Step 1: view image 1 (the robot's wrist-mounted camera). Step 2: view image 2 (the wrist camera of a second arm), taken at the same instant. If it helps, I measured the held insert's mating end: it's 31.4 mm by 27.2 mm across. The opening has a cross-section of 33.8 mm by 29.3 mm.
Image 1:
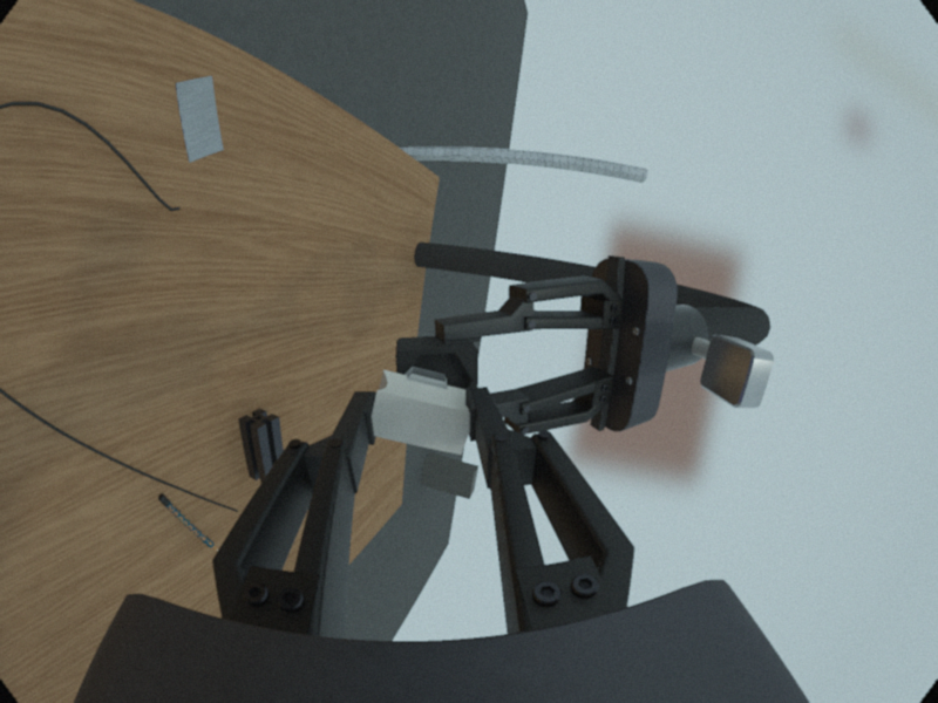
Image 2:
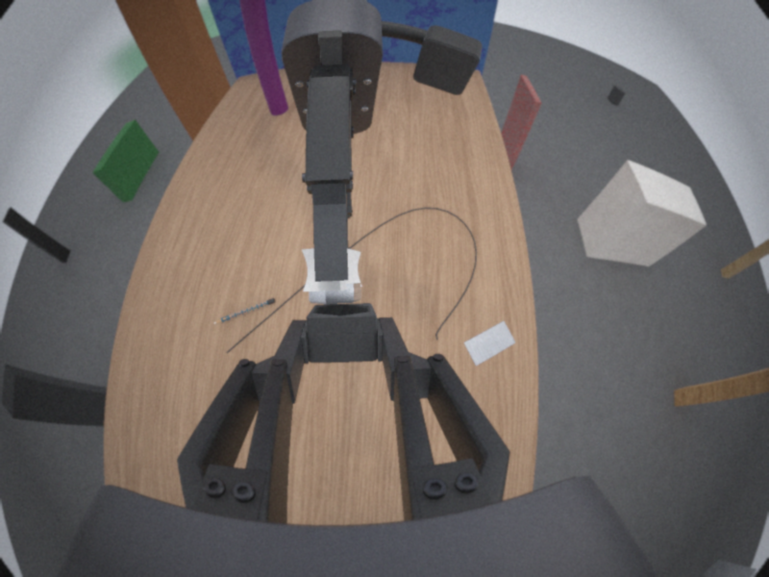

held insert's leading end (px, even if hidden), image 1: (421, 393)
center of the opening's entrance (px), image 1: (438, 383)
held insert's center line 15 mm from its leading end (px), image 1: (421, 408)
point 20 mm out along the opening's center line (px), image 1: (442, 400)
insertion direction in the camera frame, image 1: [-0.17, -0.30, 0.94]
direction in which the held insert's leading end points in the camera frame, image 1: [-0.11, -0.32, 0.94]
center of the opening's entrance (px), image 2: (342, 309)
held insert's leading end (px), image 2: (335, 301)
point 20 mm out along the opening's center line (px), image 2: (341, 273)
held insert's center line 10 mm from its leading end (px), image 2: (335, 284)
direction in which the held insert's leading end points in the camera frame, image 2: [0.04, 1.00, 0.05]
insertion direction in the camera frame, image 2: [0.01, 0.99, 0.11]
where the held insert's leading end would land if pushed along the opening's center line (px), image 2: (336, 306)
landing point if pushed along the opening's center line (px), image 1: (421, 391)

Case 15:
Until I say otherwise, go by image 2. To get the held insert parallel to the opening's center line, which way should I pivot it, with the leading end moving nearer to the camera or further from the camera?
further

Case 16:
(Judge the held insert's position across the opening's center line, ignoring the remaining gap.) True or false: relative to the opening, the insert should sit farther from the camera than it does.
False

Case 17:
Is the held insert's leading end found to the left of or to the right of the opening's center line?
left

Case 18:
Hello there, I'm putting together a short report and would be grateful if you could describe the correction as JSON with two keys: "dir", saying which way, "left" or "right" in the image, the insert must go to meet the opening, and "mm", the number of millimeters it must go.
{"dir": "right", "mm": 3}

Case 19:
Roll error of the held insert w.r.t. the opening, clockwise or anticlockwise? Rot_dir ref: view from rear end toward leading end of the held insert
clockwise

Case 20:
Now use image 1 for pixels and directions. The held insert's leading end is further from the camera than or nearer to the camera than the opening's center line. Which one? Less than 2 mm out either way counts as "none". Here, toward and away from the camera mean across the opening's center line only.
further
